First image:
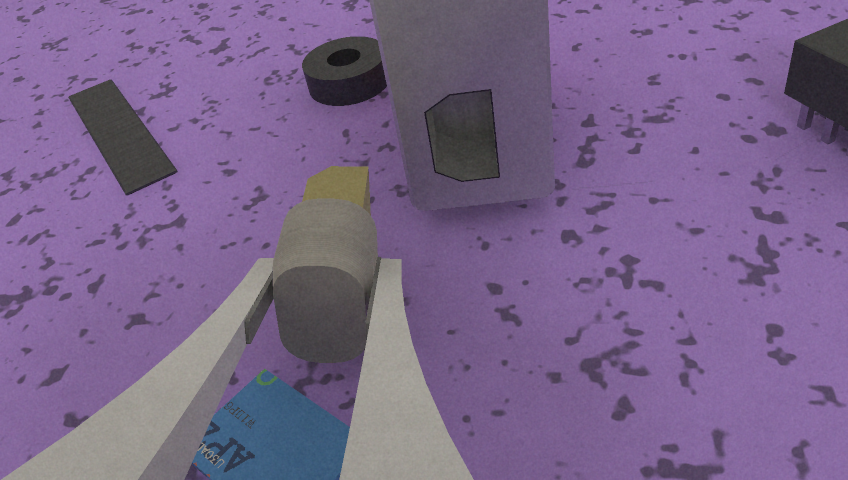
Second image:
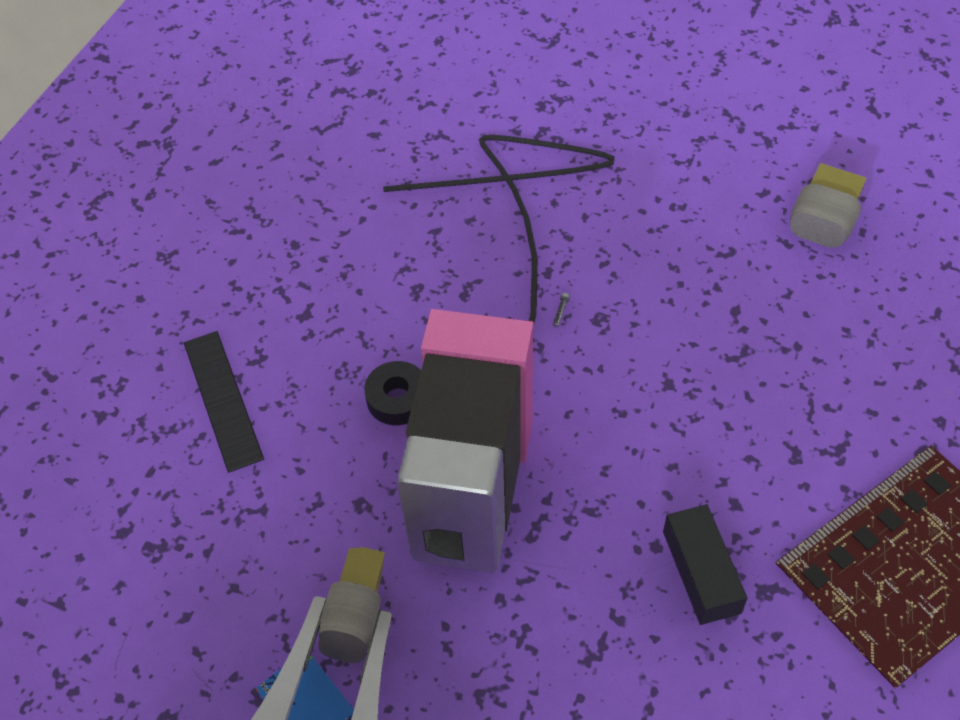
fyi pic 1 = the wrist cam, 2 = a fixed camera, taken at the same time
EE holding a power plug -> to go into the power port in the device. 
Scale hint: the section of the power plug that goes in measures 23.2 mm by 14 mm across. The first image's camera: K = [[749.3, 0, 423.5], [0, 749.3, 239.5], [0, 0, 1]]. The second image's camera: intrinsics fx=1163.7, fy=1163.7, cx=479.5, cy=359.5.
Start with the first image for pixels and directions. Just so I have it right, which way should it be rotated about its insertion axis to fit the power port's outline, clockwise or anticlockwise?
Anticlockwise
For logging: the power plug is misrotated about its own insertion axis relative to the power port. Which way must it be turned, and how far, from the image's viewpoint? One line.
counterclockwise 9 degrees
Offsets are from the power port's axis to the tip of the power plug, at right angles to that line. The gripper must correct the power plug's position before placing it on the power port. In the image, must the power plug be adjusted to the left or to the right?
To the right
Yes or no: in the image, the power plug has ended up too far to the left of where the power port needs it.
Yes
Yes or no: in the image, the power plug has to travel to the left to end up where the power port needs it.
No
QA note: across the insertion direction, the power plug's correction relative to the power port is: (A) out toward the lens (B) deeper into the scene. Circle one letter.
A
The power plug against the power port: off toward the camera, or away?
away
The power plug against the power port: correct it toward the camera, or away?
toward the camera
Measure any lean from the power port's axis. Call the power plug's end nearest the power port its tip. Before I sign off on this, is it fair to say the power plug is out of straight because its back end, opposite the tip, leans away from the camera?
No
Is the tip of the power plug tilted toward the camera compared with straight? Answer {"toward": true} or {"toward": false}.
{"toward": false}
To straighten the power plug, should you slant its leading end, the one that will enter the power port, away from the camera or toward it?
toward
